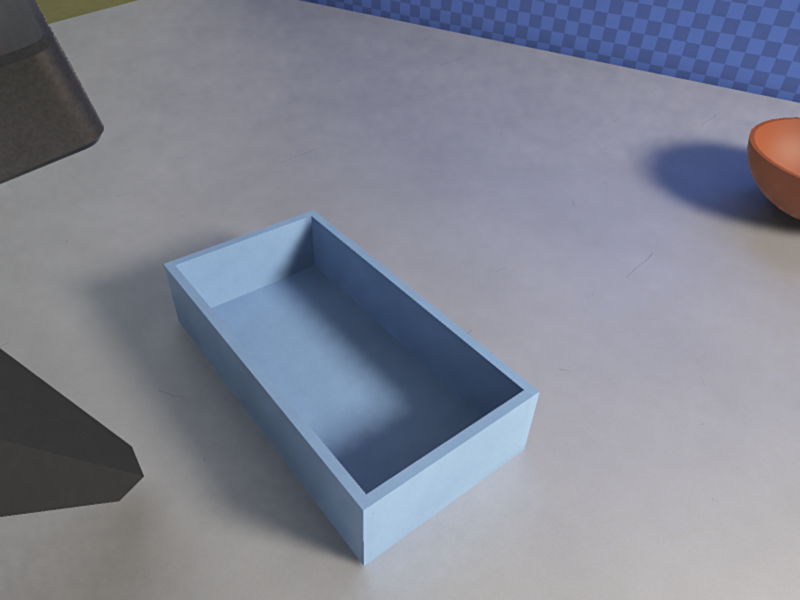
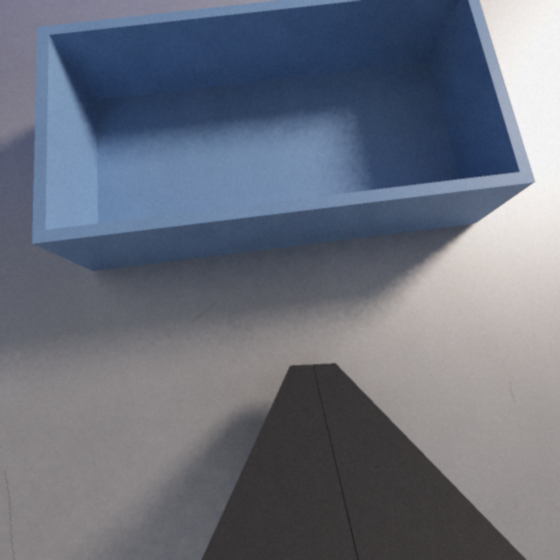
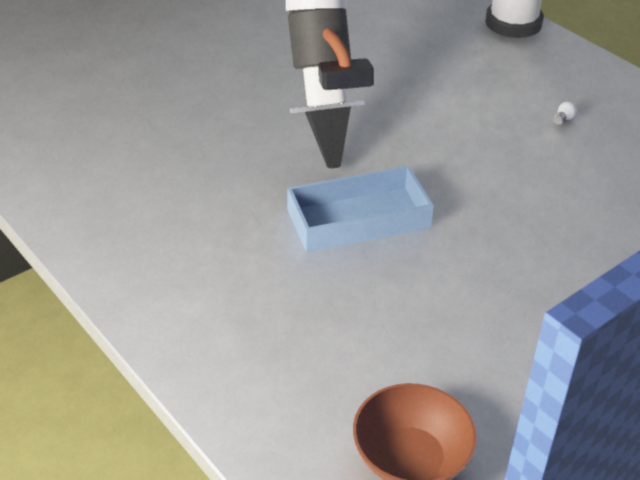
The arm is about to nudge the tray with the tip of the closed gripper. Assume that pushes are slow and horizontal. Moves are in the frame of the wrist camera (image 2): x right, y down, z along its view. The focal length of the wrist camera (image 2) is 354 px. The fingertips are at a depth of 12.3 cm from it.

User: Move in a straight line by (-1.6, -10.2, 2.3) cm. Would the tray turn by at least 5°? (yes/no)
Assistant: no

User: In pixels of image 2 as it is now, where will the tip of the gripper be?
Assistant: (269, 113)

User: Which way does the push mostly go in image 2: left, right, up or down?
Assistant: up

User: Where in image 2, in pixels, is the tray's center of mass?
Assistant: (273, 140)

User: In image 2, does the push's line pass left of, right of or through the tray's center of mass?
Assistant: Through it

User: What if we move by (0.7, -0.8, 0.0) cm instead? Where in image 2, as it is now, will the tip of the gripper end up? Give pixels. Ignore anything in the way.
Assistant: (333, 354)
